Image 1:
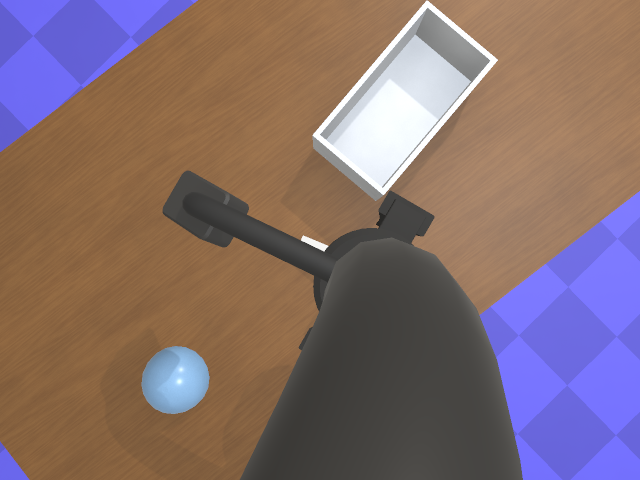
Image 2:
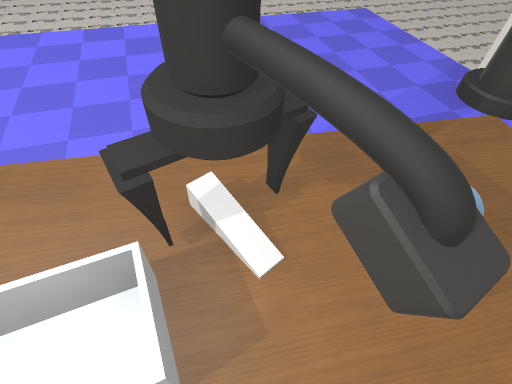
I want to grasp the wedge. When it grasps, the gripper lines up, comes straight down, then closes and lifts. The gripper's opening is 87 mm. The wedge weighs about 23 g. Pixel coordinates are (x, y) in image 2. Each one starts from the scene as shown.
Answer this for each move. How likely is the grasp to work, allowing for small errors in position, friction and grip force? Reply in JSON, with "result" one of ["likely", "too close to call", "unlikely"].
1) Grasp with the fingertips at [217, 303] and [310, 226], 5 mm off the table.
{"result": "too close to call"}
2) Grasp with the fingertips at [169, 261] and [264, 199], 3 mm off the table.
{"result": "likely"}
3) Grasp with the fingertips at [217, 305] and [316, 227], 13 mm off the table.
{"result": "unlikely"}
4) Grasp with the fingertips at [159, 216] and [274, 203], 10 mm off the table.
{"result": "likely"}
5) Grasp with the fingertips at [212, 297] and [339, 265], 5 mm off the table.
{"result": "unlikely"}
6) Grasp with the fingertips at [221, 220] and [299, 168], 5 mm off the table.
{"result": "unlikely"}
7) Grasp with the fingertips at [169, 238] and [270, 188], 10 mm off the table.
{"result": "likely"}
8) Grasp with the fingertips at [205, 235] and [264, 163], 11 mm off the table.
{"result": "likely"}
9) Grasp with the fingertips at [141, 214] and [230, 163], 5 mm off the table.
{"result": "unlikely"}
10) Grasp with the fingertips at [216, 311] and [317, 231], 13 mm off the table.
{"result": "unlikely"}
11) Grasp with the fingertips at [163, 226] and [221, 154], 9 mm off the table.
{"result": "unlikely"}
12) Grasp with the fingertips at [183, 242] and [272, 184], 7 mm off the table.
{"result": "likely"}
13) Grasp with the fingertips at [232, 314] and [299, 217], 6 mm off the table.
{"result": "unlikely"}
